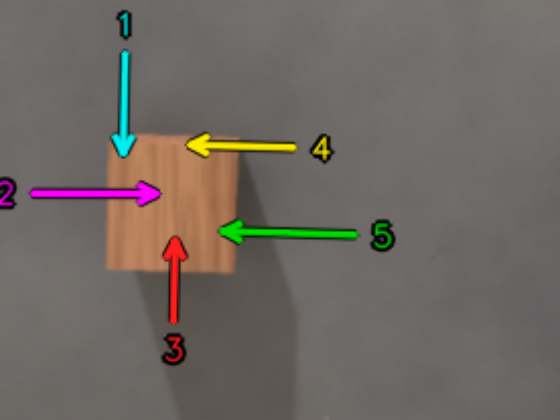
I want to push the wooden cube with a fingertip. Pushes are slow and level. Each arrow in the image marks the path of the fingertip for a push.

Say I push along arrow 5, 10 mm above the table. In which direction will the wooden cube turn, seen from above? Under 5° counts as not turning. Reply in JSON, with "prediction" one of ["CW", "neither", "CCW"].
{"prediction": "CW"}
